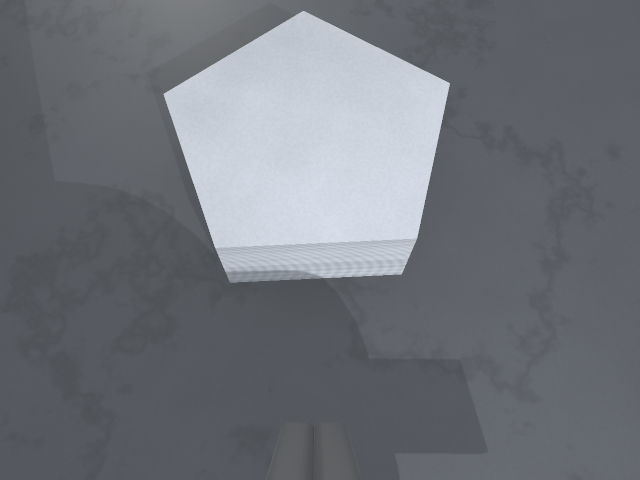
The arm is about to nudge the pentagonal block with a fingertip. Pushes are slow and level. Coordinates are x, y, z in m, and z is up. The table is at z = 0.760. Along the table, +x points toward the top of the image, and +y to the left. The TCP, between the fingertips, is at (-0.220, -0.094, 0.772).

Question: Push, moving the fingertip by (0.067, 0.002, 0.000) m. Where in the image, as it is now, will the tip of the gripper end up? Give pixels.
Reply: (308, 159)

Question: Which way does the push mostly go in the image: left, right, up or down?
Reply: up

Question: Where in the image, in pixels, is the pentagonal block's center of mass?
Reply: (310, 153)

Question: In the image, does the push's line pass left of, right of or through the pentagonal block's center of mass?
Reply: Through it

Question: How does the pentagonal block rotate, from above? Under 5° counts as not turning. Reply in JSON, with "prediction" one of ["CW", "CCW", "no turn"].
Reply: {"prediction": "no turn"}

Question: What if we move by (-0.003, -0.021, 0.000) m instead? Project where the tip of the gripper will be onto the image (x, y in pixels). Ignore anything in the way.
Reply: (419, 454)

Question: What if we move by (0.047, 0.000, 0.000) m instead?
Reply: (315, 228)

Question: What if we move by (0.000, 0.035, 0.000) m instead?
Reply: (143, 436)

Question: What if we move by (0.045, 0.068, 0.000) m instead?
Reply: (30, 236)
